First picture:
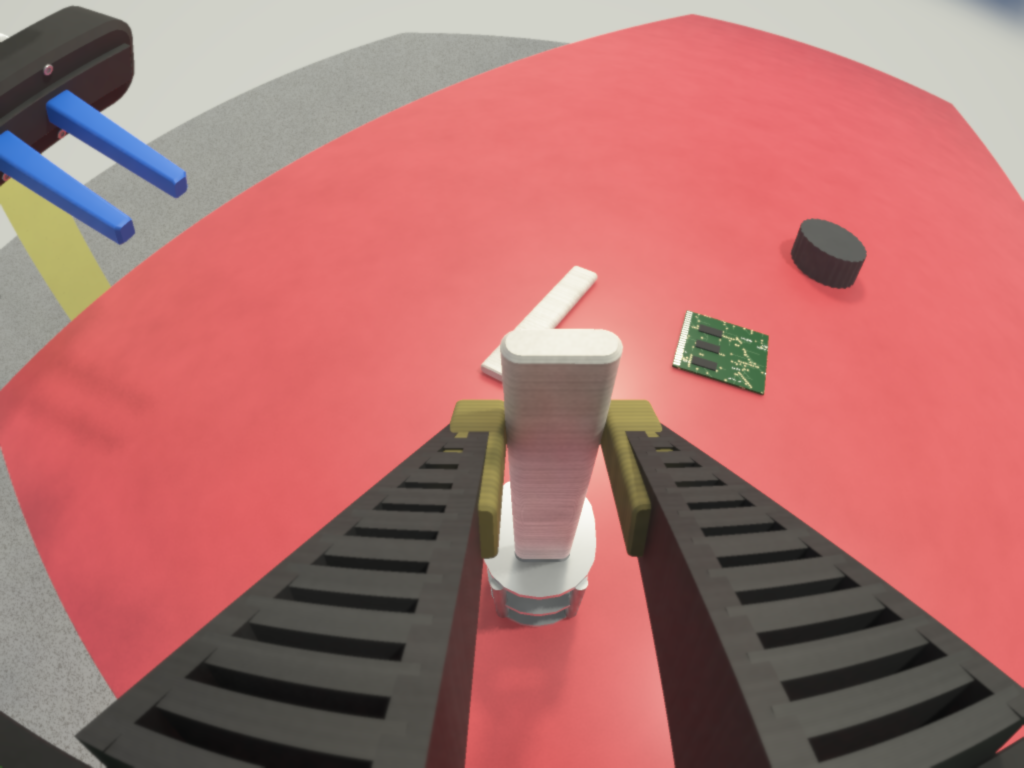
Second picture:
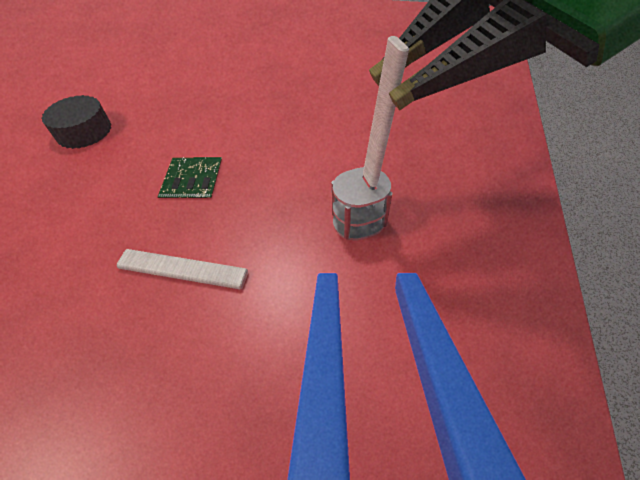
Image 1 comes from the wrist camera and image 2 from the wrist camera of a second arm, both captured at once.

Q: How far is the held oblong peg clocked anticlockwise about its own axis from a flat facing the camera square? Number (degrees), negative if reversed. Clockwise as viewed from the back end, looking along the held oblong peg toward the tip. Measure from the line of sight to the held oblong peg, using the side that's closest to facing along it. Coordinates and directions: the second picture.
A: 33
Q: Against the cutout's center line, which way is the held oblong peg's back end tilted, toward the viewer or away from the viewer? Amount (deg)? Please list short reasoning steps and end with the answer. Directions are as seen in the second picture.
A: If it were straight, the held oblong peg would be seen about 46° from end-on
It's seen about 49° from end-on
Its back end leans 49 - 46 = 3° away from the viewer, so its tip points toward the viewer
Final answer: 3° away
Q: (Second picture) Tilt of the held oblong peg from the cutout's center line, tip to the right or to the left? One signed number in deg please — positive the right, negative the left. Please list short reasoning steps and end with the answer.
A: Tip at (369, 179)
50 mm back along its center line: (381, 124)
If it were straight, that would be at (375, 125)
The difference has a component of 6.0 px to the right
At about 1.51 px/mm, that's 6.0 / 1.51 = 4.0 mm
Its back end leans asin(4.0 / 50) = 5° that way, so its tip points to the left
Final answer: -5
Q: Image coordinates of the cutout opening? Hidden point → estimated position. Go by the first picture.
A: (542, 552)
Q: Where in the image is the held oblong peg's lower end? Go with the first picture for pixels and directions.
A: (542, 550)
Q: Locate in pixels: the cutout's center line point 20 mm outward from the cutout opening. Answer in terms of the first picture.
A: (544, 527)
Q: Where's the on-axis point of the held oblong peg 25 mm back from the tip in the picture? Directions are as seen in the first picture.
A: (545, 525)
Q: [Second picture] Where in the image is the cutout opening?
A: (369, 181)
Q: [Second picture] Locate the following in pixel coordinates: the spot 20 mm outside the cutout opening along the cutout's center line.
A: (371, 162)
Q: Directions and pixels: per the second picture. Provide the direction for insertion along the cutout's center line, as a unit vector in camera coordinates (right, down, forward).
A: [0.02, 0.60, 0.80]
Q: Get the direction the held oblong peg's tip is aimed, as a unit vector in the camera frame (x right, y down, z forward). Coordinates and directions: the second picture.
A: [-0.06, 0.63, 0.78]
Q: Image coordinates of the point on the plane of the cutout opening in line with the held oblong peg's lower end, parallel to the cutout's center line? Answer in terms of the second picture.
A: (369, 181)
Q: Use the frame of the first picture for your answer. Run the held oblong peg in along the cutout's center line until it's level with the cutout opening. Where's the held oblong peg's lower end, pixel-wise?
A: (542, 552)
